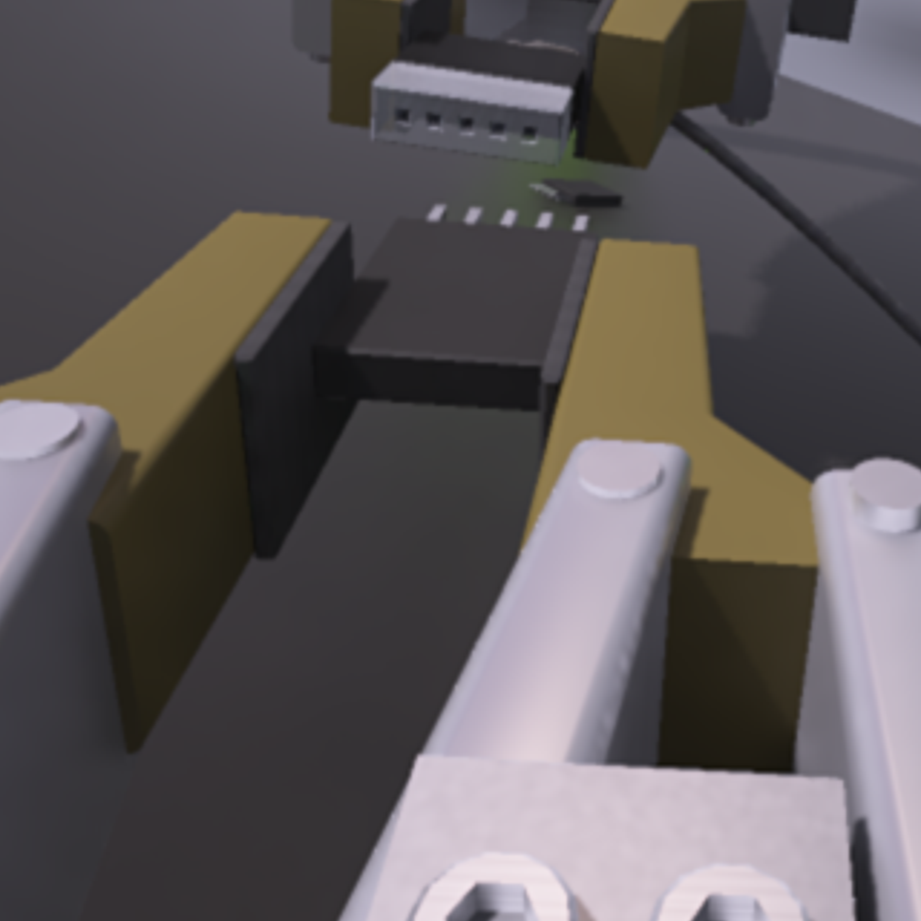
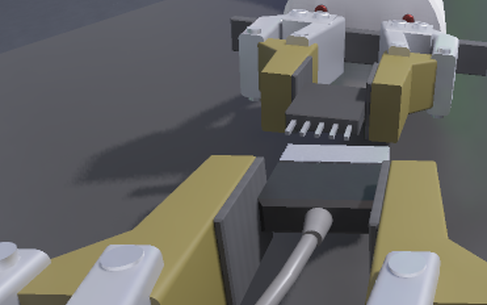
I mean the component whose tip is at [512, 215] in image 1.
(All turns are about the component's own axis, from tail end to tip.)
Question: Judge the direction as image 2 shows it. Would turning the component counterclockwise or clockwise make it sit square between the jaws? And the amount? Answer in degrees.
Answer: 0°
